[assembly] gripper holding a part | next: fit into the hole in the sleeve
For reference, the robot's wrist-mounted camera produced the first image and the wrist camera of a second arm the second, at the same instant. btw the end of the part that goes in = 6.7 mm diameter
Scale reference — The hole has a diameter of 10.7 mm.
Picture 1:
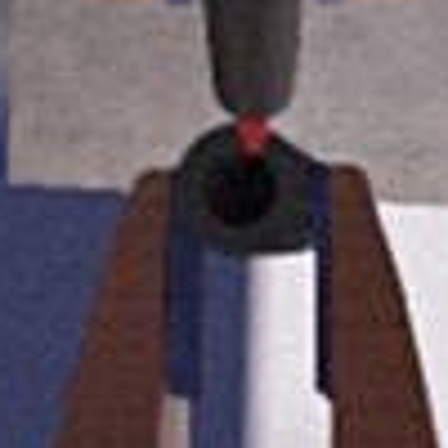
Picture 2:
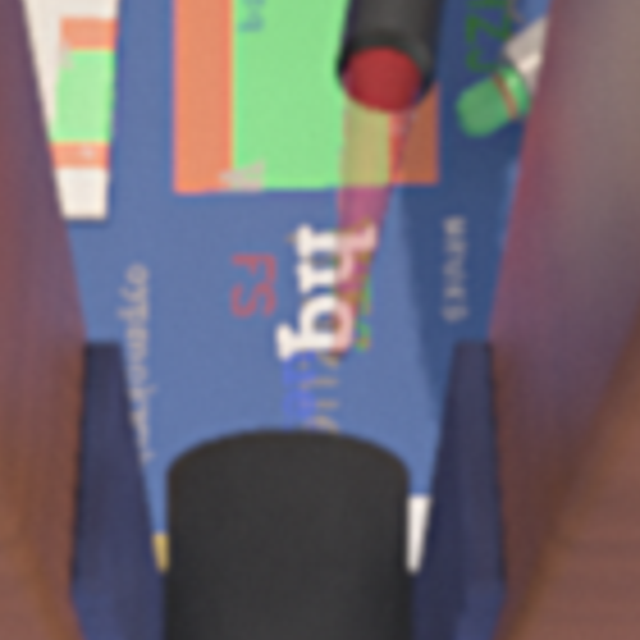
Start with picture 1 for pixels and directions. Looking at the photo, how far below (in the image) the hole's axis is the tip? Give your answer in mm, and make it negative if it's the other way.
-5
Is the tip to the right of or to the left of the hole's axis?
right
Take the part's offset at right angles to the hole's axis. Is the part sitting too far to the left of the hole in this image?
No
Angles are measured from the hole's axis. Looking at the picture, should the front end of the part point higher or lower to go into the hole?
higher
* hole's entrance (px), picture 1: (239, 188)
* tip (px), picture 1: (254, 148)
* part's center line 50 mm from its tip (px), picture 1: (253, 22)
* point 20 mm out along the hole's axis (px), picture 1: (213, 180)
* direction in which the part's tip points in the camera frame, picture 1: [0.02, 0.34, 0.94]
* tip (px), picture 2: (338, 355)
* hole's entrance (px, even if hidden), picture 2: (287, 480)
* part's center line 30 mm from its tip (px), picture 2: (384, 74)
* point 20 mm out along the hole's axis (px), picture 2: (287, 240)
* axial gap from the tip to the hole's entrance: 13 mm
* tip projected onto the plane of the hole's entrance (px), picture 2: (339, 503)
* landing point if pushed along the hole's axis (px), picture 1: (267, 155)
